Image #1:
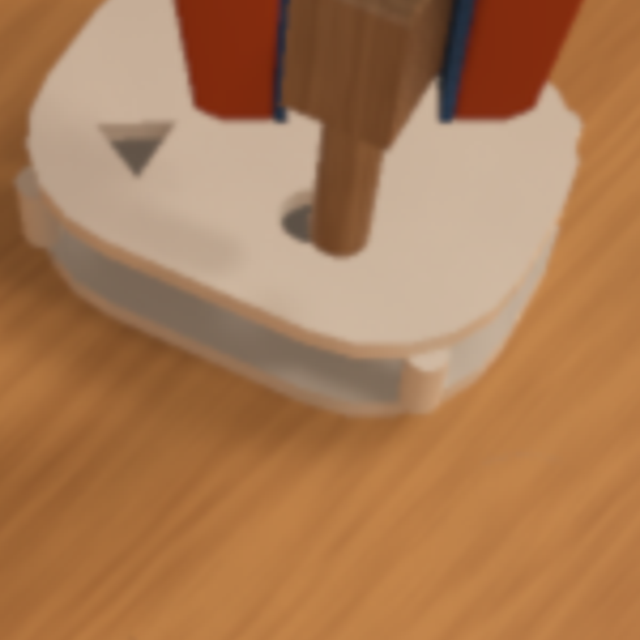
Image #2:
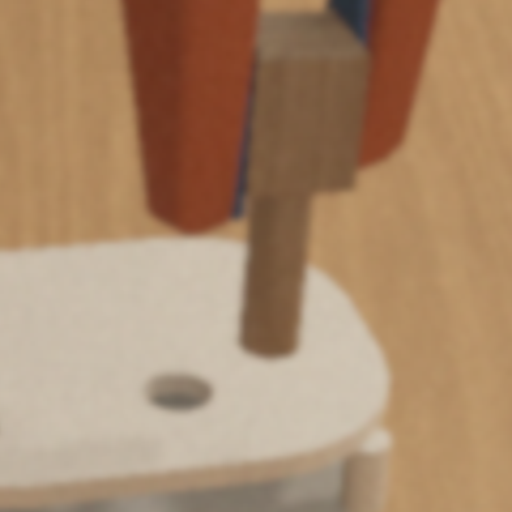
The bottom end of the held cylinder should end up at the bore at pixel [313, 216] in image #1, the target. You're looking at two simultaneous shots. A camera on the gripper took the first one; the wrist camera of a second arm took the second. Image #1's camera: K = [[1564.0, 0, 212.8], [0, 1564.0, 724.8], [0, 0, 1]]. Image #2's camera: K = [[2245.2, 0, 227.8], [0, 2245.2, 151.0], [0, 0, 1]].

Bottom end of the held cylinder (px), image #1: (339, 233)
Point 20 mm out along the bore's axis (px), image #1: (323, 84)
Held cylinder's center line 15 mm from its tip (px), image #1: (354, 129)
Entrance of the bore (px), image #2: (177, 391)
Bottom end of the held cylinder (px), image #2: (268, 343)
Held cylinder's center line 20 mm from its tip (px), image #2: (284, 171)
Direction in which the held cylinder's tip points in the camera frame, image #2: [-0.07, 0.90, 0.43]
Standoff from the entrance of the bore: 11 mm
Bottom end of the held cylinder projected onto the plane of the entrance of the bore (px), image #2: (262, 430)
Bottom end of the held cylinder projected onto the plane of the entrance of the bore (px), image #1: (332, 297)
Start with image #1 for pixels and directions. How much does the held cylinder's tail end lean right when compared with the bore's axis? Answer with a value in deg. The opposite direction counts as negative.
2
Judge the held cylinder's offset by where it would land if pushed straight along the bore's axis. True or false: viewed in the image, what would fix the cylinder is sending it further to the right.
False
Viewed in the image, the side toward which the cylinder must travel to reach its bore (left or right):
Left
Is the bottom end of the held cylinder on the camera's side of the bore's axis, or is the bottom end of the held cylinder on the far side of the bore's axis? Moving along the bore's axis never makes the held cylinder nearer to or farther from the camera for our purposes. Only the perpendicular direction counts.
Camera's side
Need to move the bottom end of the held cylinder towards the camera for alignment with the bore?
No
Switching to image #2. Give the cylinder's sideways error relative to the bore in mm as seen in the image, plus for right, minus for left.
+9 mm
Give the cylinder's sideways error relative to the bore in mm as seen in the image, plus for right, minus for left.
+9 mm
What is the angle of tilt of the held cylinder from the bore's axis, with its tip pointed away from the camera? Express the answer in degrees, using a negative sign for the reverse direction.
-1
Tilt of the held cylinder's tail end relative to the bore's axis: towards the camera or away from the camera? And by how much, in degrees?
1 degree away
